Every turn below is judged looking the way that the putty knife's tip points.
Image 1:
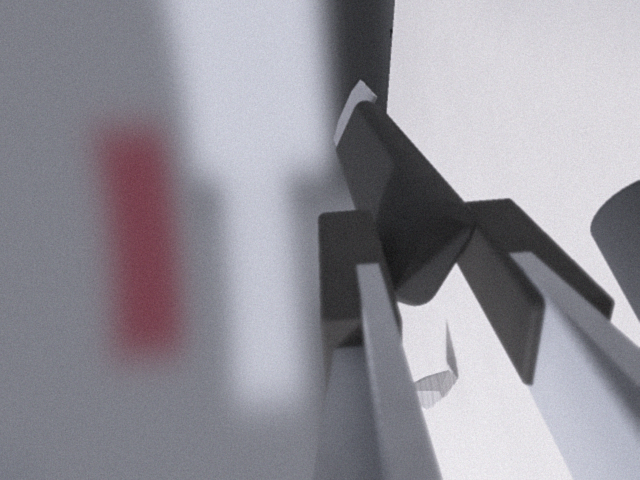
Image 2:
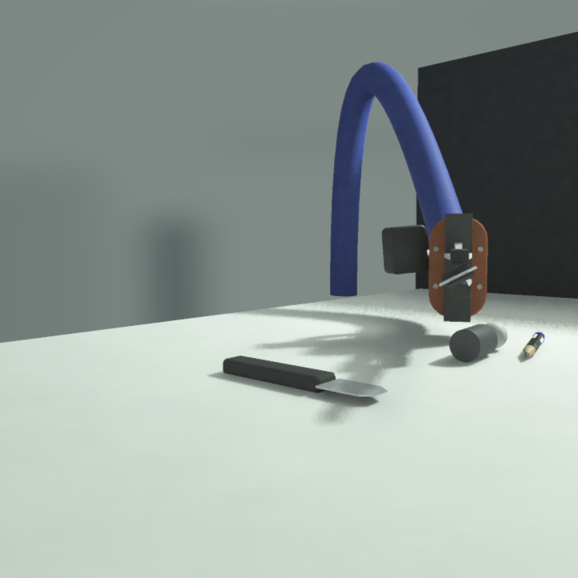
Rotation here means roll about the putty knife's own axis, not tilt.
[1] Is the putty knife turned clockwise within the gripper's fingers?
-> yes
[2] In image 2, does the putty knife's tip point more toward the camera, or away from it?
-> toward
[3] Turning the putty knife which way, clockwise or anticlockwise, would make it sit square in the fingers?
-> anticlockwise
